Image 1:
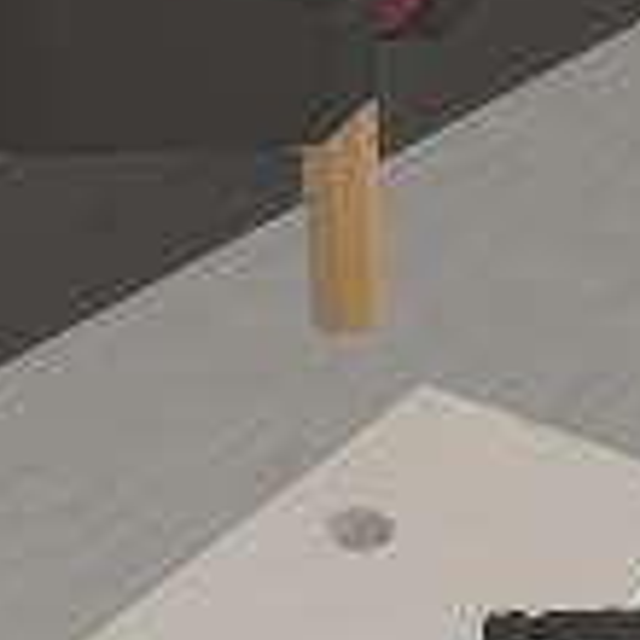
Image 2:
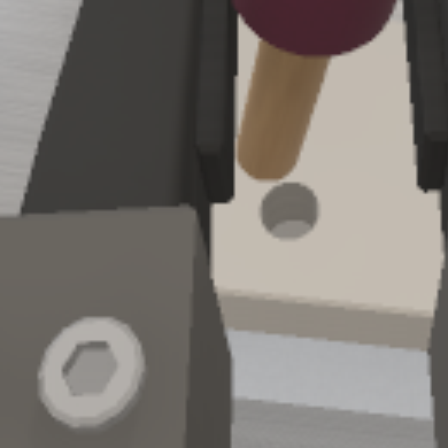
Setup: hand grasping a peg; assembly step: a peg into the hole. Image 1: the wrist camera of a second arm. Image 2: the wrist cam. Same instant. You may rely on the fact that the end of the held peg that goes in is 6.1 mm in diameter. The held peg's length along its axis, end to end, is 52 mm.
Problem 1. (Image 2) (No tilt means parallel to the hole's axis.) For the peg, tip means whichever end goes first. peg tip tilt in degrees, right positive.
-10
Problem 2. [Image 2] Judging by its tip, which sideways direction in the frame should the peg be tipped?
Right
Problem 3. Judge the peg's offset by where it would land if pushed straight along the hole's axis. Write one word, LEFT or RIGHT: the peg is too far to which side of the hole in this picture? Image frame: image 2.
LEFT
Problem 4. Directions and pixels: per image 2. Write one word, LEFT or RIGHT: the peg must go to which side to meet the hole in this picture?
RIGHT
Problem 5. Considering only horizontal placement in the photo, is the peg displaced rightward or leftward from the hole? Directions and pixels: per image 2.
It's displaced leftward.
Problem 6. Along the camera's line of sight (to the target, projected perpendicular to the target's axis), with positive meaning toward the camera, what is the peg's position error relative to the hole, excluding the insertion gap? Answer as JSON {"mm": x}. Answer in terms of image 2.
{"mm": 2.3}
